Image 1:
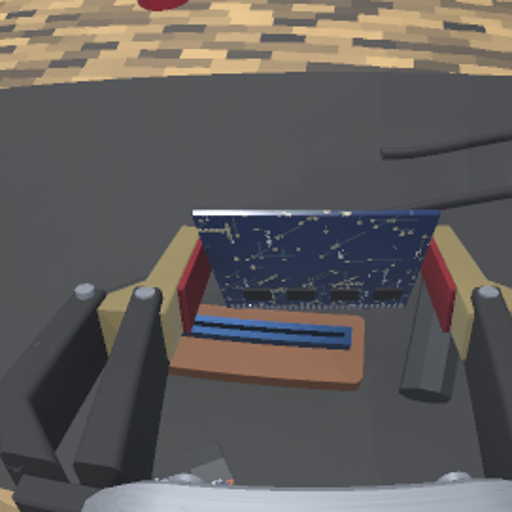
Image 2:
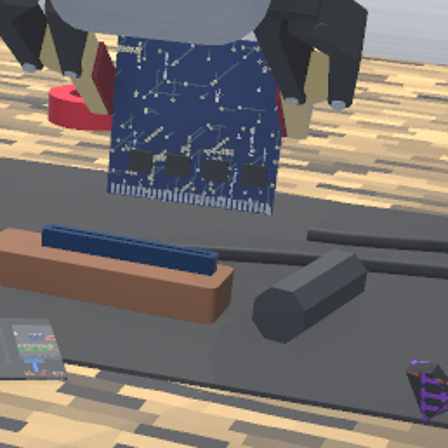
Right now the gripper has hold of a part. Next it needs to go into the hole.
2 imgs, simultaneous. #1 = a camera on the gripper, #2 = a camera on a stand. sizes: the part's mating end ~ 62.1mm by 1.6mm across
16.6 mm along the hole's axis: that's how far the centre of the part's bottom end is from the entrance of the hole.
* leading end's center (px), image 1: (316, 307)
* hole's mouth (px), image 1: (261, 329)
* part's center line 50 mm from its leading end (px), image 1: (316, 235)
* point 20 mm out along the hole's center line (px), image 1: (256, 310)
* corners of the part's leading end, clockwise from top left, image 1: (230, 304), (401, 303), (402, 307), (230, 308)
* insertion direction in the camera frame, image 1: [0.00, 0.58, 0.82]
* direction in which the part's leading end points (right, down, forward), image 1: [0.01, 0.58, 0.81]
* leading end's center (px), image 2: (188, 203)
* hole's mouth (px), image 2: (129, 240)
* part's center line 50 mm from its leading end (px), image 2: (201, 67)
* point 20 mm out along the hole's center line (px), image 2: (133, 188)
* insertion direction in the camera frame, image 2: [-0.04, 0.91, 0.42]
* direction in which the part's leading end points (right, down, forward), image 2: [-0.04, 0.91, 0.42]
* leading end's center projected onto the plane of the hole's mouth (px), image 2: (184, 246)
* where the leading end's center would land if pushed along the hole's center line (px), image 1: (316, 323)
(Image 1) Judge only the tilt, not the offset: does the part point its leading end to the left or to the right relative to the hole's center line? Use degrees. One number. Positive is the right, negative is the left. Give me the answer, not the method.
0
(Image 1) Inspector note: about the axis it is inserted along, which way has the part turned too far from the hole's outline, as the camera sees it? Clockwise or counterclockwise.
counterclockwise
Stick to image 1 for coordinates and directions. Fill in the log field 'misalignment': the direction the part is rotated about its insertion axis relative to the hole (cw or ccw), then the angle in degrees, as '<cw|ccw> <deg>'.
ccw 4
